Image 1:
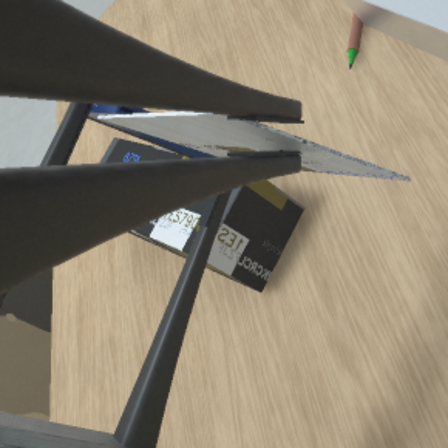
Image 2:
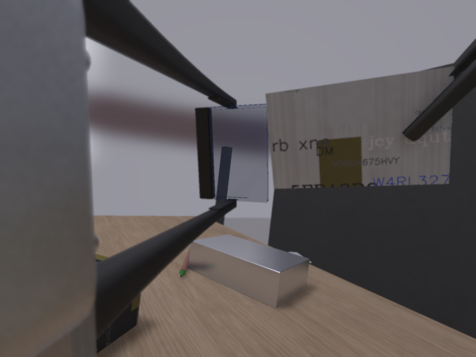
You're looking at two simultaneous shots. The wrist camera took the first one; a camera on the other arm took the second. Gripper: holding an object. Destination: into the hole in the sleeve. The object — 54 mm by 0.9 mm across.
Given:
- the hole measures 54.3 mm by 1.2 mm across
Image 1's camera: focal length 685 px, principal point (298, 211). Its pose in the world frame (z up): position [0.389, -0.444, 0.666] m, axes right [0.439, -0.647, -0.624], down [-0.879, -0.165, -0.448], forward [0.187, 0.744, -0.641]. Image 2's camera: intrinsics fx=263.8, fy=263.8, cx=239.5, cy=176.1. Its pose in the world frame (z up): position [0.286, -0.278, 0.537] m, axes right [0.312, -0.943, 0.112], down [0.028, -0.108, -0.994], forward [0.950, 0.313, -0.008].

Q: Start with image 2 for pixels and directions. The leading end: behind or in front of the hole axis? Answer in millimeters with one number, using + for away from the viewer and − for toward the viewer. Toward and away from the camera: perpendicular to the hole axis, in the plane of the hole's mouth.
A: -4.5
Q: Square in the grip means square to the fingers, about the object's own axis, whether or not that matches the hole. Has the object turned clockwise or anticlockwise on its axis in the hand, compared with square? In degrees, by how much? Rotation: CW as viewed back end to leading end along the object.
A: Clockwise, 16°
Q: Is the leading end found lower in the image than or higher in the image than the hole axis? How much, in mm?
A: Higher, 6.7 mm
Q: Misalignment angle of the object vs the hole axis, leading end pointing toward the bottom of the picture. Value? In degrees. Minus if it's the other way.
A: 4
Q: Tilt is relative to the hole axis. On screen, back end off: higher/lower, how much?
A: Higher, 4°
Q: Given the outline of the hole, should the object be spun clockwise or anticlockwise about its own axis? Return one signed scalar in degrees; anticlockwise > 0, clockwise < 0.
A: -3
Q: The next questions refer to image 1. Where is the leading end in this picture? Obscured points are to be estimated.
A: (176, 142)
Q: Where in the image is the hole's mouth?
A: (194, 137)
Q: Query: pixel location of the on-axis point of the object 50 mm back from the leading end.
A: (249, 145)
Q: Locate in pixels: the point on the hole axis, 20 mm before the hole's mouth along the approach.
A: (224, 140)
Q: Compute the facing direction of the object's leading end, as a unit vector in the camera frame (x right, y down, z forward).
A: [-0.54, -0.10, 0.83]
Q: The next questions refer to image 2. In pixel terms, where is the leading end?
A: (269, 142)
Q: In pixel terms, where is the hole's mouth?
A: (267, 154)
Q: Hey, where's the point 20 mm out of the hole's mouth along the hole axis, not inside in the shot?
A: (302, 154)
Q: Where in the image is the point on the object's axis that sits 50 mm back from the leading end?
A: (366, 134)
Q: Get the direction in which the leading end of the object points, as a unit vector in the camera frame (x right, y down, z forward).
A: [-0.95, 0.04, 0.32]
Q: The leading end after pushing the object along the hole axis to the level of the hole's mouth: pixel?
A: (266, 142)
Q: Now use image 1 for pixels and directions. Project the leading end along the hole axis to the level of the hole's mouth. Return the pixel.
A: (173, 141)
